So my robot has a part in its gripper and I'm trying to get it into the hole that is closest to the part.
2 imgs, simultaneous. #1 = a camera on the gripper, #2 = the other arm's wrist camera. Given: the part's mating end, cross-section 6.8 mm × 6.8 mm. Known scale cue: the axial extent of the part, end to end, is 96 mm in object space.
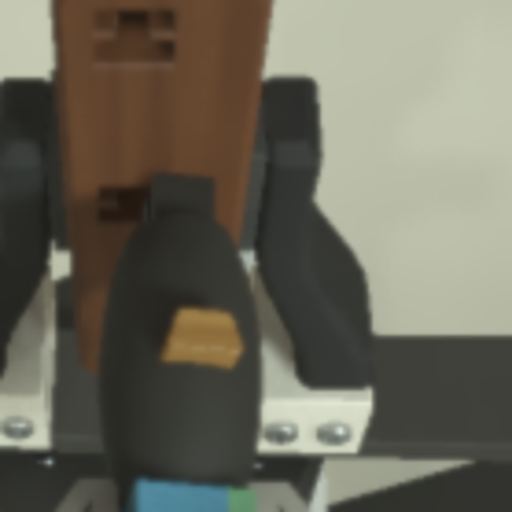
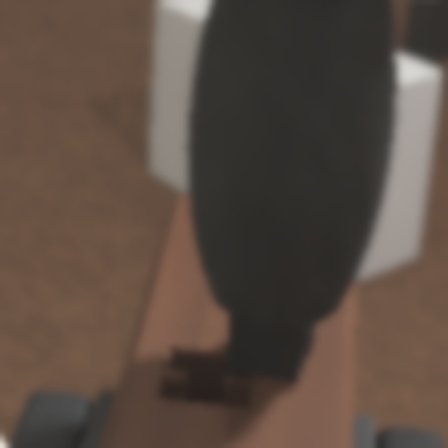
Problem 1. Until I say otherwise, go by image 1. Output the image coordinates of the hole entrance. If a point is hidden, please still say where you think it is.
(132, 206)
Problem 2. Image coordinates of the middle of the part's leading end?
(179, 190)
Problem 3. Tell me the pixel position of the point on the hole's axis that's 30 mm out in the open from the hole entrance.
(128, 443)
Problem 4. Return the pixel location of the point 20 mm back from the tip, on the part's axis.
(179, 345)
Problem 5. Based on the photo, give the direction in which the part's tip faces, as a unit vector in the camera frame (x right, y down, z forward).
[0.05, -0.89, 0.45]
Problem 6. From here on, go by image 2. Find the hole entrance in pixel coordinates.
(207, 376)
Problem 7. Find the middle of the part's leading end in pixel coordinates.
(270, 358)
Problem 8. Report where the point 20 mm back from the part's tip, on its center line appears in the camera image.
(288, 162)
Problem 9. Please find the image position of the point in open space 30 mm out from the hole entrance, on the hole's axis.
(228, 64)
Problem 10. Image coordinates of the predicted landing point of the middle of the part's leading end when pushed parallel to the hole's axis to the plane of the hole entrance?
(270, 359)
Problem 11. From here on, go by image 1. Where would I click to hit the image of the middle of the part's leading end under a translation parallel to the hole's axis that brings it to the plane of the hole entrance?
(179, 189)
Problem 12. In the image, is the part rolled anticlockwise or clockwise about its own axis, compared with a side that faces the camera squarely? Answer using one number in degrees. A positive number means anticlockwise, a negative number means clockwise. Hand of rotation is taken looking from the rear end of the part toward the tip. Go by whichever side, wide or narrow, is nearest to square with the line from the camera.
-12
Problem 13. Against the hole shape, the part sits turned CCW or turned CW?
CW
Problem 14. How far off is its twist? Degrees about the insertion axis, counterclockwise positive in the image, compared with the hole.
-10
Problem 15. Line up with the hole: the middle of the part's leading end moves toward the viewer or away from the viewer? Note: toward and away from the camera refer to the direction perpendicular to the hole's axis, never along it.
Away
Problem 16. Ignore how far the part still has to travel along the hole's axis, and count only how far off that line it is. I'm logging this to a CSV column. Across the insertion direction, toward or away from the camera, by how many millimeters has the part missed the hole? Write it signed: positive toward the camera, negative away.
4
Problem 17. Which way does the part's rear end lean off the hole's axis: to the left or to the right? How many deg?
0°
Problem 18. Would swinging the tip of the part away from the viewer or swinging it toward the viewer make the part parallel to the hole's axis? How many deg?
0°
